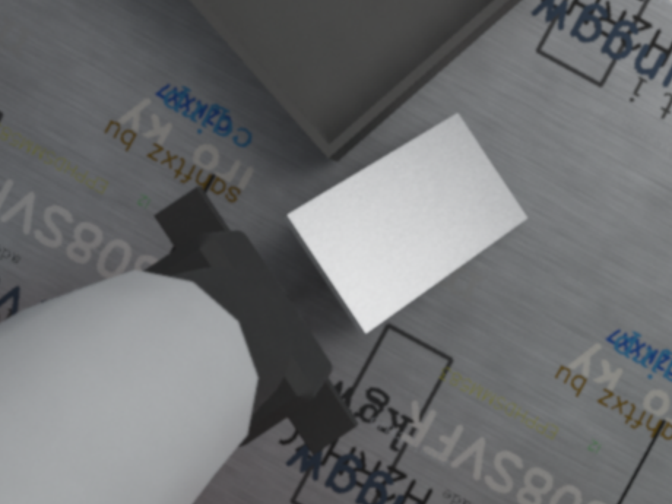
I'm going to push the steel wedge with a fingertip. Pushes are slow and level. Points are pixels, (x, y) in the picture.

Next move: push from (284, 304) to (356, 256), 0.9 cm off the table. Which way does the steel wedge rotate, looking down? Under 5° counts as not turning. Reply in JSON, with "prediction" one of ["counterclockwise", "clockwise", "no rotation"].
{"prediction": "no rotation"}
